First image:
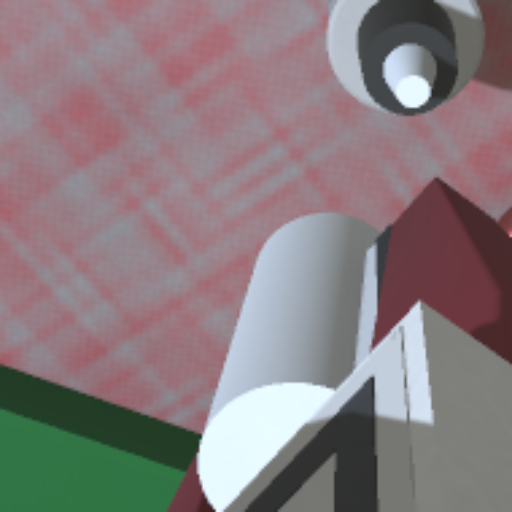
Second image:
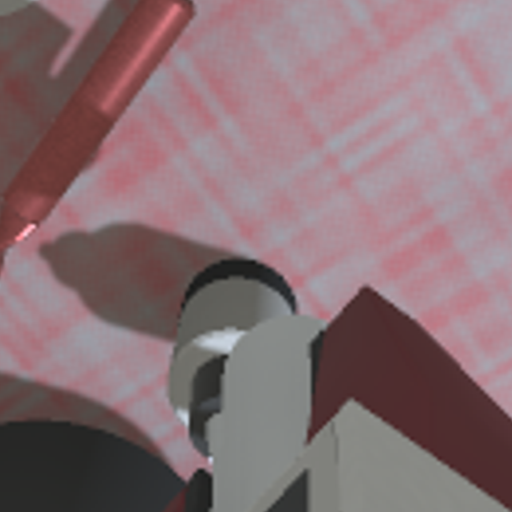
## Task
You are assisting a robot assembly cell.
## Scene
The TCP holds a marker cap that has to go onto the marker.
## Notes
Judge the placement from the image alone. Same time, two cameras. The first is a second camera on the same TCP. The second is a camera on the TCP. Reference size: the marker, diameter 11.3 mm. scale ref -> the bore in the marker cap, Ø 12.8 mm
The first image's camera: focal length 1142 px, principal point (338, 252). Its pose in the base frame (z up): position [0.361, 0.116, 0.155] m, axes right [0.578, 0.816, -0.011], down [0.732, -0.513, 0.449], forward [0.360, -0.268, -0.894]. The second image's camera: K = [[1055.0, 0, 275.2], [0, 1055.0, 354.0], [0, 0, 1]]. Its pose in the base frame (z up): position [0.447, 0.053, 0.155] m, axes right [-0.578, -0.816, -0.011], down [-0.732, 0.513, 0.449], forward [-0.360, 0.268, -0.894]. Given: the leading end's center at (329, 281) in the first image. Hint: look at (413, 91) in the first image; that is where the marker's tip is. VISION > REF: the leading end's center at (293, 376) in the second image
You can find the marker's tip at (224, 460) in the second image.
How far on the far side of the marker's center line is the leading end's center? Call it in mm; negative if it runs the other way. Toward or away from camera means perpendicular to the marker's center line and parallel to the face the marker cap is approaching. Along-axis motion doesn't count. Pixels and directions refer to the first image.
16.3

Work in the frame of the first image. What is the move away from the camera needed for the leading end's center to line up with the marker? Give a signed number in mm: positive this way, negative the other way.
-16.3

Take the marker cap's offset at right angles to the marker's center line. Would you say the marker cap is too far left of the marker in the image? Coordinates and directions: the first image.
Yes

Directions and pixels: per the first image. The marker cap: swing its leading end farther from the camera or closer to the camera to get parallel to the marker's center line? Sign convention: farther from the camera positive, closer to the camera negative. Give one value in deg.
-2

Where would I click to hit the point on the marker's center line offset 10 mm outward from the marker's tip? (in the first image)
(418, 126)

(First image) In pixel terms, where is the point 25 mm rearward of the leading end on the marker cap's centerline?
(307, 418)

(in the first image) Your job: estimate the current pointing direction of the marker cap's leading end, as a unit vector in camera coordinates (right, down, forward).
[0.07, -0.41, 0.91]

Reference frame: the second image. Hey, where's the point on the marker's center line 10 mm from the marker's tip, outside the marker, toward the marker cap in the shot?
(220, 507)

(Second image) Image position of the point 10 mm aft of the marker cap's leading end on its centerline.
(299, 426)

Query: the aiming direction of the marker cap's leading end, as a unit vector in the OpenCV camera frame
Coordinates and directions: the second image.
[-0.04, -0.48, 0.88]

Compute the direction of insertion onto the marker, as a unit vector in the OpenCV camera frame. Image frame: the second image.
[0.01, -0.45, 0.89]

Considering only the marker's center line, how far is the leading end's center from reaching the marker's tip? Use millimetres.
9.4 mm

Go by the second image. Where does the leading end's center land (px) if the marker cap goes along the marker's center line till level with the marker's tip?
(293, 338)

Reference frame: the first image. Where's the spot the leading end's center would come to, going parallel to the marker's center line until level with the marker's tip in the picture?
(331, 240)

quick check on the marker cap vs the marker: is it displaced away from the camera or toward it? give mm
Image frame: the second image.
toward the camera, 17.1 mm

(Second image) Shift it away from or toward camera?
Away
